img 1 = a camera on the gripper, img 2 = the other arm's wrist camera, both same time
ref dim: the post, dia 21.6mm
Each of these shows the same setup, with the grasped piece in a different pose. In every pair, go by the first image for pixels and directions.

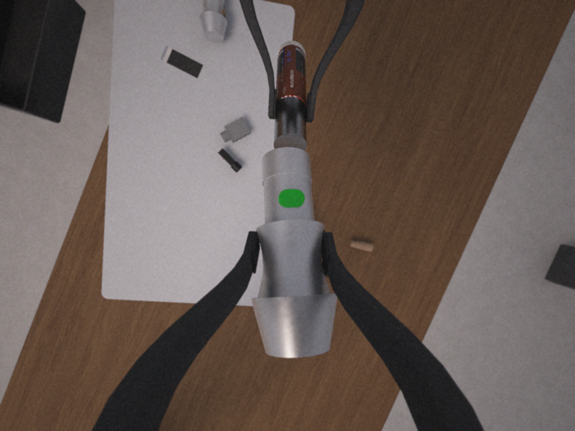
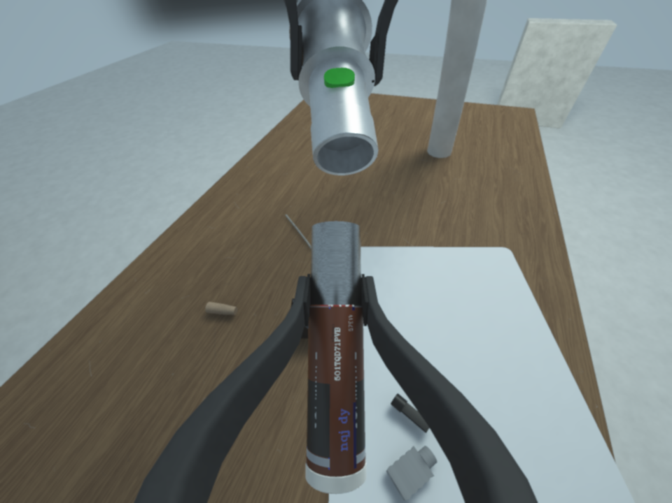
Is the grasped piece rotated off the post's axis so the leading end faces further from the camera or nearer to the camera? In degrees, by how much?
nearer, 10°
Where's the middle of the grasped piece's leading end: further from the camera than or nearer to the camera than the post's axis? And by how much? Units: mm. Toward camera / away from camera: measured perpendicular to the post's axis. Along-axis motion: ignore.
nearer, 16.7 mm
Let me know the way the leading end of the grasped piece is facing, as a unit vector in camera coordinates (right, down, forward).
[-0.06, -0.95, 0.29]
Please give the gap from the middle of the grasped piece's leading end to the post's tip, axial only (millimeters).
25.4 mm

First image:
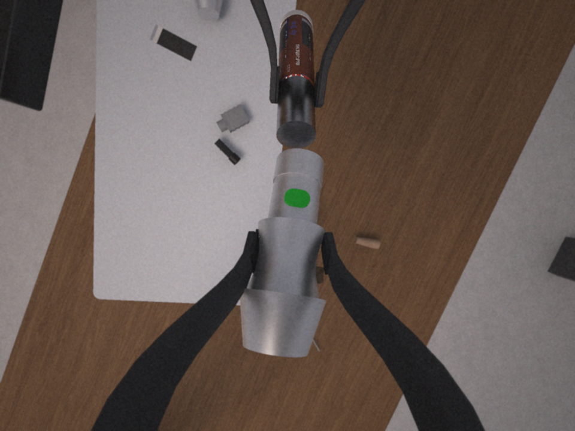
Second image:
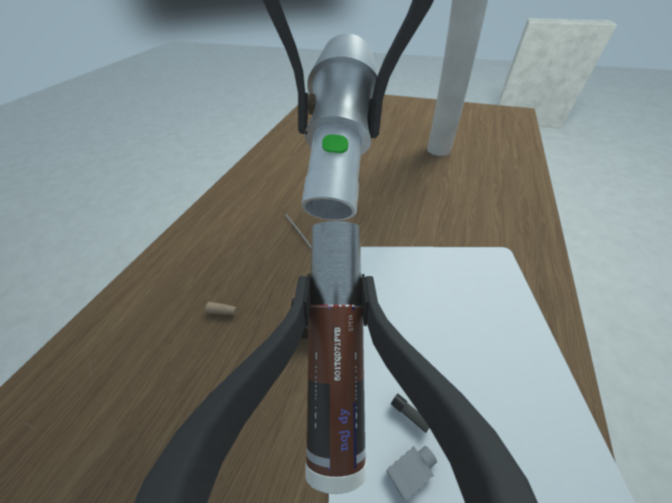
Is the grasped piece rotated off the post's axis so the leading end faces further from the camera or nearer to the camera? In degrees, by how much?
nearer, 4°
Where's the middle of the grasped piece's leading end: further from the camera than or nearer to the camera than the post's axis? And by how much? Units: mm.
further, 8.6 mm
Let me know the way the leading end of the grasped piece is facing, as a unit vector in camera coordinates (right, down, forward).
[0.13, -0.93, 0.34]
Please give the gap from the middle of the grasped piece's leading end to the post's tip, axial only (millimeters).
11.2 mm
